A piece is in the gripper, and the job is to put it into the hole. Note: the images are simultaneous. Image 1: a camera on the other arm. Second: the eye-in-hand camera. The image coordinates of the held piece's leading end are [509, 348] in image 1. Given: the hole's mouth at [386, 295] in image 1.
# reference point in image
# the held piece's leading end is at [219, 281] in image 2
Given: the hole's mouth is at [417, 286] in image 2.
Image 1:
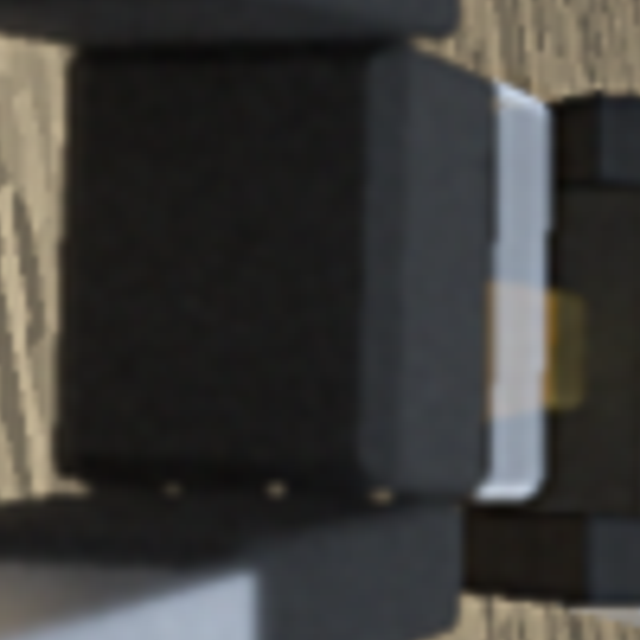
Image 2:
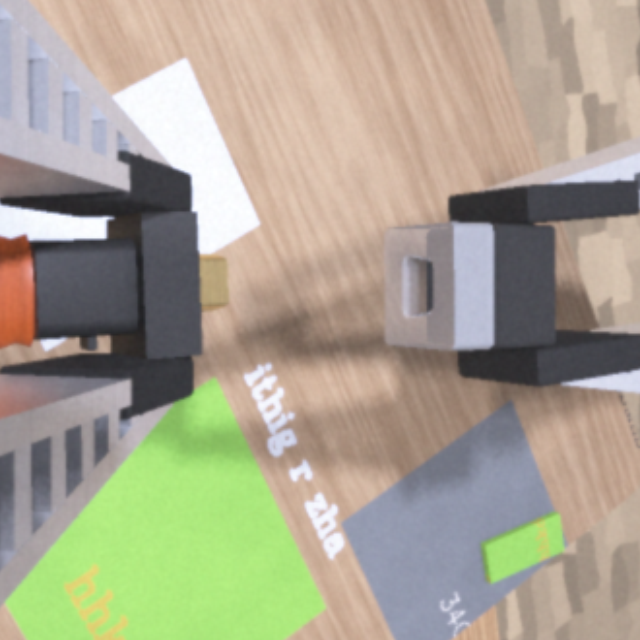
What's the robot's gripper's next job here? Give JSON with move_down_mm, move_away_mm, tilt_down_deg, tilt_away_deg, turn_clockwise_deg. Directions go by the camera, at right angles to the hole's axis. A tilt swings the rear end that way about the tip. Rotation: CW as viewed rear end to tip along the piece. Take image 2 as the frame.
{"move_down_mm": 1.0, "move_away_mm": -4.4, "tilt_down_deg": -2, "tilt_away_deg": 0, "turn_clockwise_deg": 0}
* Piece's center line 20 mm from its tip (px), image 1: [590, 353]
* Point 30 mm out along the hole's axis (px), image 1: [544, 327]
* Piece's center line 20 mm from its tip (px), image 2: [106, 286]
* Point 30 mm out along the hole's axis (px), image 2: [269, 287]
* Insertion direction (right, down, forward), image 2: [0.93, -0.01, 0.37]
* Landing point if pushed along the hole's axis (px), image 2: [400, 280]
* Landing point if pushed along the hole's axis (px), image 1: [310, 313]
